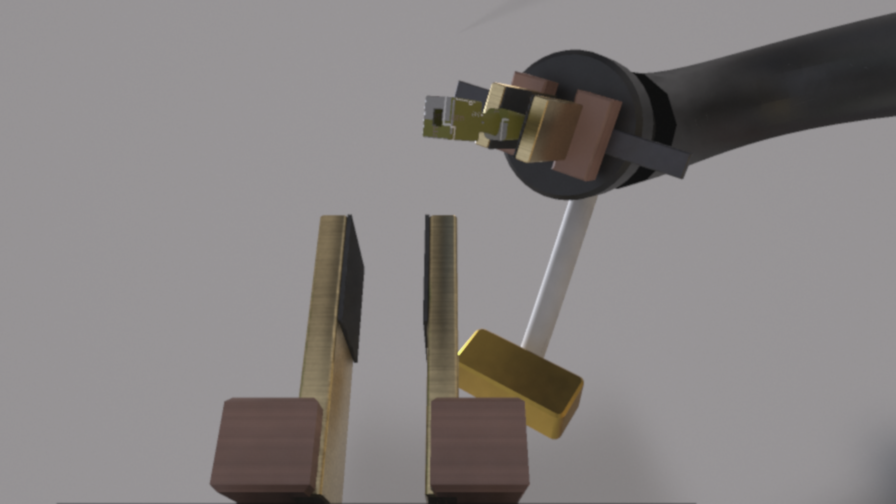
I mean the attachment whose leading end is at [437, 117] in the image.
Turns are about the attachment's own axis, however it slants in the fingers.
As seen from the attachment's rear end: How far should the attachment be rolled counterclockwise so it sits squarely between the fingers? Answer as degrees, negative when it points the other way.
+13
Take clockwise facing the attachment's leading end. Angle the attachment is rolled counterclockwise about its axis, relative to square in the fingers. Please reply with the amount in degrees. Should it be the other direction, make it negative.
+13
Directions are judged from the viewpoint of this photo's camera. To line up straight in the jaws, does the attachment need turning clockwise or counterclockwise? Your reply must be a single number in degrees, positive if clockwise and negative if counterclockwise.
+13
